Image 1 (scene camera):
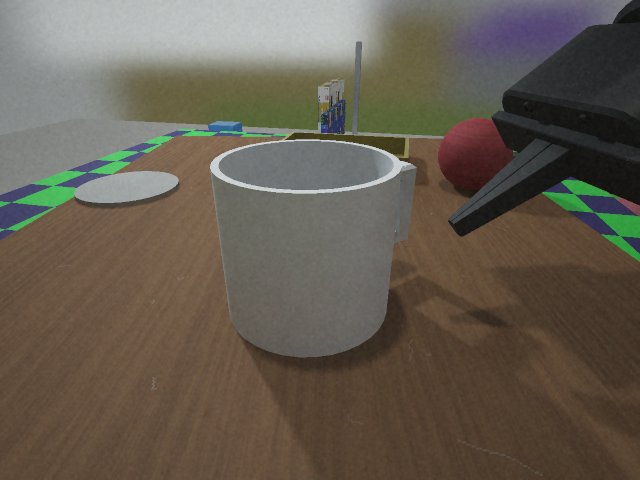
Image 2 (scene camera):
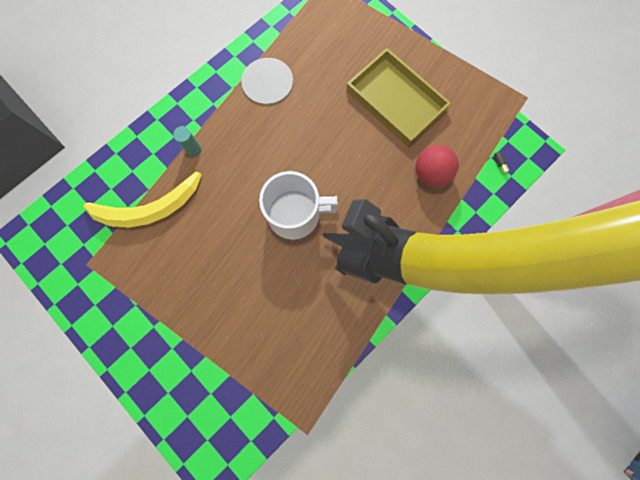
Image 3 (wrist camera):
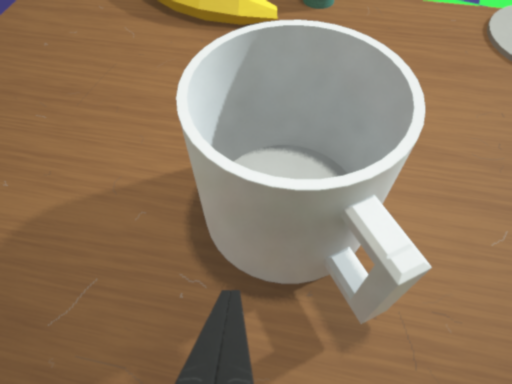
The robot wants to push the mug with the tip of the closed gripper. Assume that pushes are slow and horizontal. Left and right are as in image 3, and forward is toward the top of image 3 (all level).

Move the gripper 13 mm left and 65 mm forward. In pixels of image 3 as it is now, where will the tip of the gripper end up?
(206, 146)

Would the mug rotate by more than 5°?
Yes.

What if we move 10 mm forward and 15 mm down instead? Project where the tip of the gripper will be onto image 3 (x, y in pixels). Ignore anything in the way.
(235, 286)
